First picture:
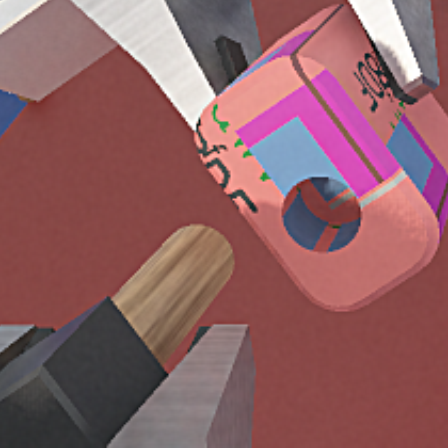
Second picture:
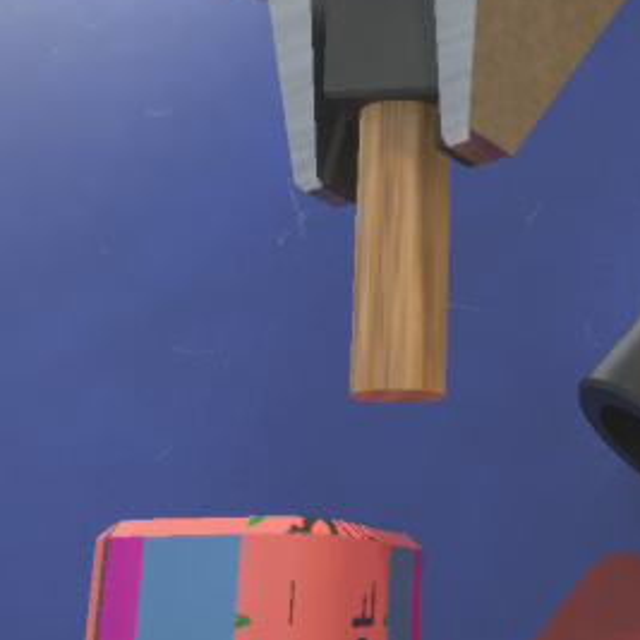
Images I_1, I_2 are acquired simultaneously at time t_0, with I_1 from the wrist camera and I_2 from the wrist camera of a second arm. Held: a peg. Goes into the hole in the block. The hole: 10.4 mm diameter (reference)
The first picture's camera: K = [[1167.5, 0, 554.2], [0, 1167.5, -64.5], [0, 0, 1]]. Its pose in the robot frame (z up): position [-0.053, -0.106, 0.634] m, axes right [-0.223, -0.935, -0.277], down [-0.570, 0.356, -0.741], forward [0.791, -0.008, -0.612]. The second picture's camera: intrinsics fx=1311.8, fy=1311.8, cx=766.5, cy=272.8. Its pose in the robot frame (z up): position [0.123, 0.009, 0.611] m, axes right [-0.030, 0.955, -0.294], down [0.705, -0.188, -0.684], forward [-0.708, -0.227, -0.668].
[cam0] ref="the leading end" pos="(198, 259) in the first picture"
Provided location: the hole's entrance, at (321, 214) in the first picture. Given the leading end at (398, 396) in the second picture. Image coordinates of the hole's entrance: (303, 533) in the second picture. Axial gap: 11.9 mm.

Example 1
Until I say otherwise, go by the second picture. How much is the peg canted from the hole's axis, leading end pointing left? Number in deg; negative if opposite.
-1
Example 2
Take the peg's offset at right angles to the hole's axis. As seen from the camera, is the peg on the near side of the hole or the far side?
near
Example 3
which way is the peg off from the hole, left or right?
right
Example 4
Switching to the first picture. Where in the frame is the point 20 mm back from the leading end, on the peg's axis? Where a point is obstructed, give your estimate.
(131, 338)
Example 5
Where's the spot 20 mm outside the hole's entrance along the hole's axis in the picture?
(279, 285)
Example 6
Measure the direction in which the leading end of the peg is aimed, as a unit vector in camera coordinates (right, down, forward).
[0.04, -0.13, 0.99]
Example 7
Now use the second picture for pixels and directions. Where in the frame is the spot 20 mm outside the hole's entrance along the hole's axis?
(317, 329)
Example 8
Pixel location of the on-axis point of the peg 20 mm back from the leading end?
(404, 191)
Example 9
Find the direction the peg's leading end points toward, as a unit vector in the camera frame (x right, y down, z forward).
[0.04, 0.97, -0.23]
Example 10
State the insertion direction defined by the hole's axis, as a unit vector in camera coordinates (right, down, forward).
[0.02, 0.97, -0.26]
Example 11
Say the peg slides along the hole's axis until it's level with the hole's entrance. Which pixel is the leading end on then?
(391, 525)
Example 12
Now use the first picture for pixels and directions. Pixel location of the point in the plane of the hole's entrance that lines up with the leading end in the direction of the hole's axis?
(229, 219)
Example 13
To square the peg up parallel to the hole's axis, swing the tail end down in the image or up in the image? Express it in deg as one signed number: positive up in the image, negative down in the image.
-2
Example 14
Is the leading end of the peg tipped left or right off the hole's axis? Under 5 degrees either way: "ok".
ok
